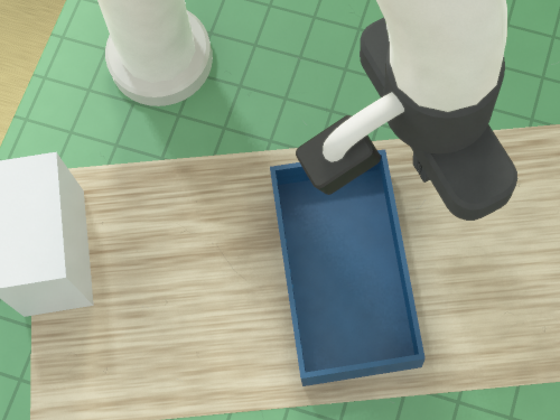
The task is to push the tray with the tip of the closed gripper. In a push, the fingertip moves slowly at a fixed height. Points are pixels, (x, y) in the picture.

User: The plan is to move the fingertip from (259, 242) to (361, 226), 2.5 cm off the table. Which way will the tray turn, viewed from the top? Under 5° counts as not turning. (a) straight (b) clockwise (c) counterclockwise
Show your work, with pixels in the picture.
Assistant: In the picture, it goes mostly right.
The center of mass is at (344, 267).
The push's line passes above the center of mass.
Pushing right, above the center of mass, turns it clockwise.
Answer: b
